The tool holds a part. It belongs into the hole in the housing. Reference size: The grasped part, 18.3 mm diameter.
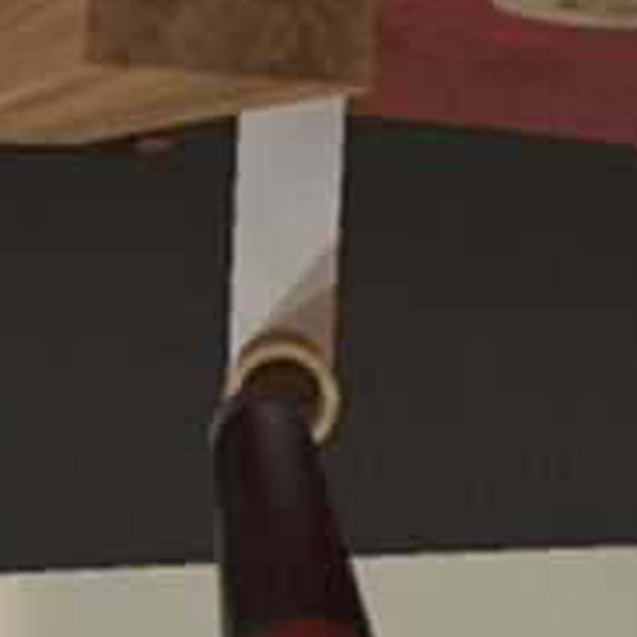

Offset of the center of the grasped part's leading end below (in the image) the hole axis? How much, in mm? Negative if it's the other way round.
+1.0
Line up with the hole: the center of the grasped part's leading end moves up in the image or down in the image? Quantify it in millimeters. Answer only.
Up, 1.0 mm
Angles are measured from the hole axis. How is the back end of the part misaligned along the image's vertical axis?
Tilted down
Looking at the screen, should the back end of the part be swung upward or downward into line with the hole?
upward
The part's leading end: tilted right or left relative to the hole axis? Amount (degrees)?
Left, 3°
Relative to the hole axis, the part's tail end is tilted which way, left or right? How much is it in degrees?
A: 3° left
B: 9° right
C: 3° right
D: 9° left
C
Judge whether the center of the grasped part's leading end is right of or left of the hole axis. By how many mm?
Left, 3.8 mm
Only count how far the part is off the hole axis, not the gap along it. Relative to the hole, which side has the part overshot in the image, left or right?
Left
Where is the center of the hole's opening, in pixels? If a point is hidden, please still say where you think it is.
[280, 400]
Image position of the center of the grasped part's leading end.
[261, 431]
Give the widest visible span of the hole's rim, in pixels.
88 px
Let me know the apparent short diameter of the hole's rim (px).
86 px
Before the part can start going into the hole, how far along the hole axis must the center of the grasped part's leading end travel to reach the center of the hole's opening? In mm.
Can't tell exactly from nearly end-on: probably 26 to 54 mm. A side view would help.
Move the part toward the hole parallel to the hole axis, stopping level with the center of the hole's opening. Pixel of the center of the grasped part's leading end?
[263, 405]
